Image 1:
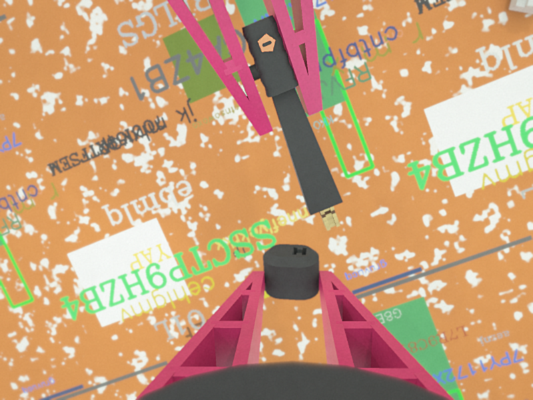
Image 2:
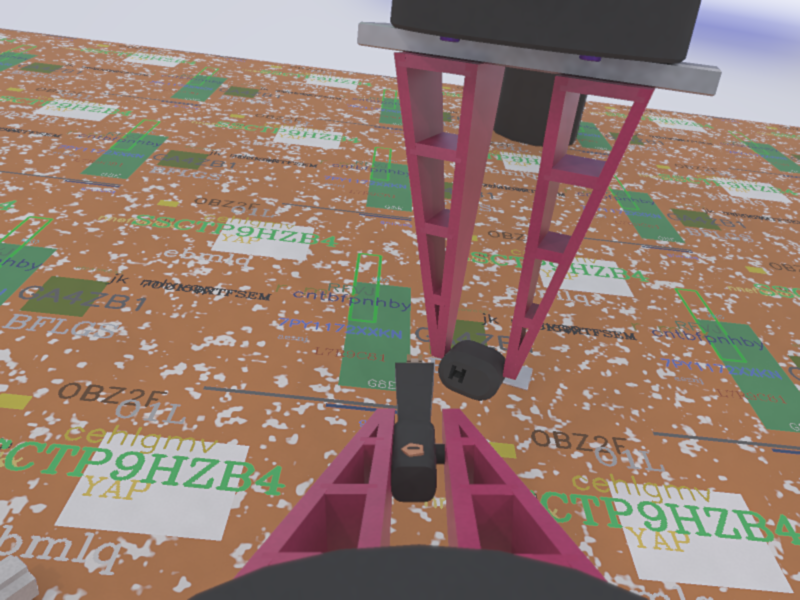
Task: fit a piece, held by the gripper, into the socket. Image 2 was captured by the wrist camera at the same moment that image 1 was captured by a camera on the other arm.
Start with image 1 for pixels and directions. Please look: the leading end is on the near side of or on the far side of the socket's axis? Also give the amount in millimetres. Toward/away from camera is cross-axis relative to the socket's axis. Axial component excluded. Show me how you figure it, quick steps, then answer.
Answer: Image 1: leading end at (332, 225), socket at (299, 251)
Image 2: leading end at (414, 361), socket at (457, 374)
Let g be the gap along the axis, d the offset away from image 1's camera, and s the offset to the right in image 1
s ≈ 10.8 mm
In image 1 it looks 8.0 mm out along the axis: 0.85 g + 0.53 d - 0.02 s = 8.0
In image 2 it looks 5.0 mm out along the axis: 0.4 g + 0.85 d + 0.36 s = 5.0
Solving: g = 12.5 mm, d = -4.6 mm
Answer: 4.6 mm to the near side
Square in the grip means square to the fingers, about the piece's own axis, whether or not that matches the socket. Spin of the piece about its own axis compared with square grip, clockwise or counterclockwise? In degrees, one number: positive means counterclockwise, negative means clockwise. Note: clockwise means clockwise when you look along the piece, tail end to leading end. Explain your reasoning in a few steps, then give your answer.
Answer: Across its leading end, its midline runs from (325, 228) to (338, 222)
Square in the fingers, that would run from (325, 228) to (338, 222)
So it's rolled about 0°
Answer: 0
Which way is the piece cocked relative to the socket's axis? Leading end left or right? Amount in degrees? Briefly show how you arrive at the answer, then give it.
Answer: Leading end at (332, 225)
50 mm back along its center line: (277, 76)
If it were straight, that would be at (333, 64)
The difference has a component of 57.1 px left
At about 3.64 px/mm, that's 57.1 / 3.64 = 15.7 mm
Its tail end leans asin(15.7 / 50) = 18° that way, so its leading end points right
Answer: 18 degrees right
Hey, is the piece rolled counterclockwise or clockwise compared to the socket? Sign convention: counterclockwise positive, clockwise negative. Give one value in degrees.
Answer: 17
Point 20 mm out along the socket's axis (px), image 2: (438, 396)
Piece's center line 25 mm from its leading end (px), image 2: (414, 397)
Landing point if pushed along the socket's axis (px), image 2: (427, 349)
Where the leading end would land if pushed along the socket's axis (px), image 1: (331, 258)
